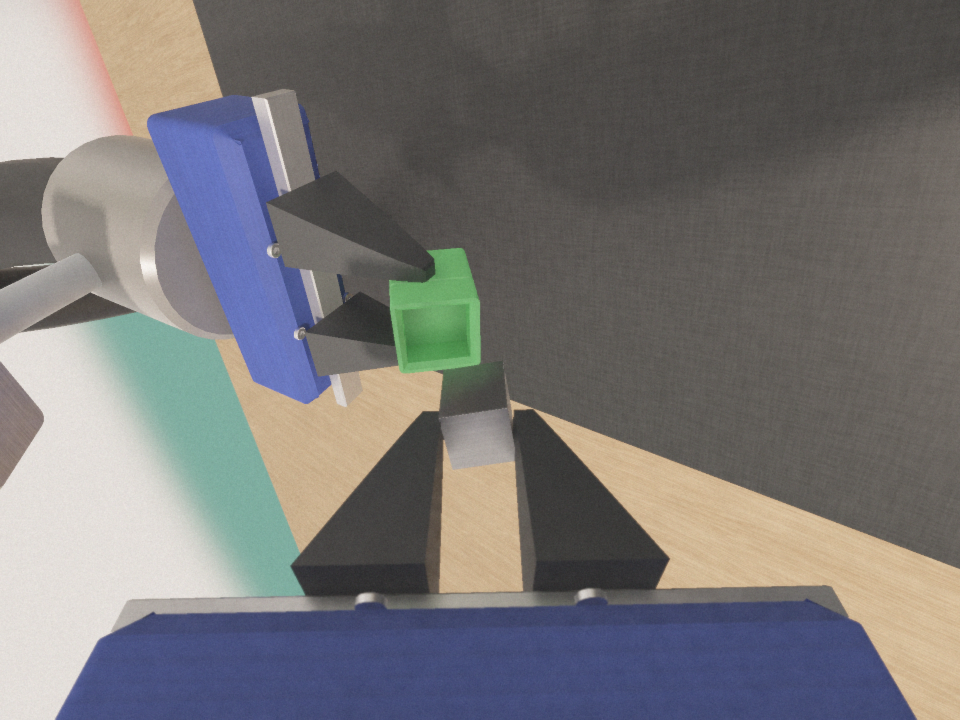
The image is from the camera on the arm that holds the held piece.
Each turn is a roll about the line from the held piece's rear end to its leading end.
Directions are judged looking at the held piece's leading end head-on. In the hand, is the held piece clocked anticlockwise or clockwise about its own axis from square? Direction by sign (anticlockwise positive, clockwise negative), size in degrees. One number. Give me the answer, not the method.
-10

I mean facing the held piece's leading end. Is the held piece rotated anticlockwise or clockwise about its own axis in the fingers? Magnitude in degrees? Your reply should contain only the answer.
Clockwise, 10 degrees
